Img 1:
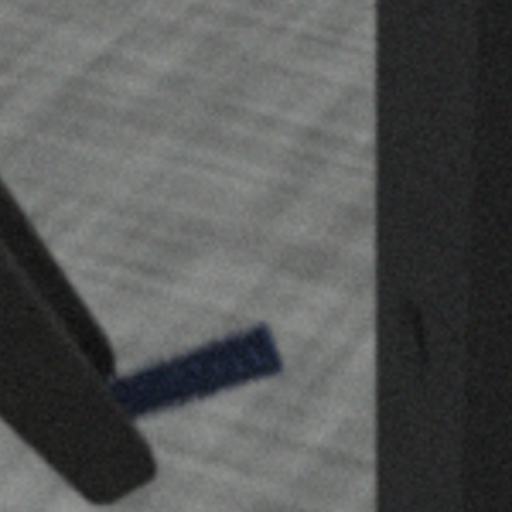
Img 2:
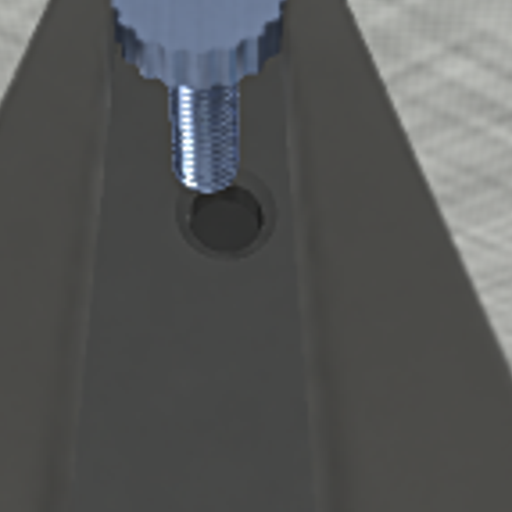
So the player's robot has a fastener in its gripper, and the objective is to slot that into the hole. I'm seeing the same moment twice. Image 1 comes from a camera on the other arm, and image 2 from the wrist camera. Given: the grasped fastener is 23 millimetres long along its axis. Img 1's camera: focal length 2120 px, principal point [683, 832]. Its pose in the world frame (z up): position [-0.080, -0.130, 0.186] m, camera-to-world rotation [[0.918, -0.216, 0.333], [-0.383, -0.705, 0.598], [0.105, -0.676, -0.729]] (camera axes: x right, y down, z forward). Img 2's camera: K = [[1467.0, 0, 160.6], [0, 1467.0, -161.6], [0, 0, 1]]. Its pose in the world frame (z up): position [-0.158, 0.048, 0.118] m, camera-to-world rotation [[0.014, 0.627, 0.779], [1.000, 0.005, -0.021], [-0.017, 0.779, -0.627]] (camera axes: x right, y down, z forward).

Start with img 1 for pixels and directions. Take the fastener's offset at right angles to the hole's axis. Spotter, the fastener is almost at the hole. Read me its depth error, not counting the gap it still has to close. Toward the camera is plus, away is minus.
+3.3 mm
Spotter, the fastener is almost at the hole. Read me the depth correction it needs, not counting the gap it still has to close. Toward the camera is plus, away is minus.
-3.3 mm
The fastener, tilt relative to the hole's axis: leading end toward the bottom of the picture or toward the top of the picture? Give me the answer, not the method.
Up
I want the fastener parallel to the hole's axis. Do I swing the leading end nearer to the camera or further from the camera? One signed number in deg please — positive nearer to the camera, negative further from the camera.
-5
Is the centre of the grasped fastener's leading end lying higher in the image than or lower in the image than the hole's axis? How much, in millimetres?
Higher, 1.0 mm
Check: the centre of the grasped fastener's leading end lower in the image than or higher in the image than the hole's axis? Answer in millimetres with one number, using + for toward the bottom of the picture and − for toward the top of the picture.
-1.0
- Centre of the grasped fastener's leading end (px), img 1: [274, 347]
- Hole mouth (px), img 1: [413, 337]
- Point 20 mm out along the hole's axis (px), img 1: [225, 364]
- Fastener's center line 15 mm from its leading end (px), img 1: [132, 396]
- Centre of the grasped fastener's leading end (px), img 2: [206, 167]
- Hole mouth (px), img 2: [226, 211]
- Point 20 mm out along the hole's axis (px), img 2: [230, 115]
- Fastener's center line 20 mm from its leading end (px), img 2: [199, 13]
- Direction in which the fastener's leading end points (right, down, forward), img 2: [0.05, 0.77, 0.63]
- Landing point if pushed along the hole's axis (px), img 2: [205, 237]
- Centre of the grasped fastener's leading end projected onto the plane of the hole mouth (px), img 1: [419, 326]
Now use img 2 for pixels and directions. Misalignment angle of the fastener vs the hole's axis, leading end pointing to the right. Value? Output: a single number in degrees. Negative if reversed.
3
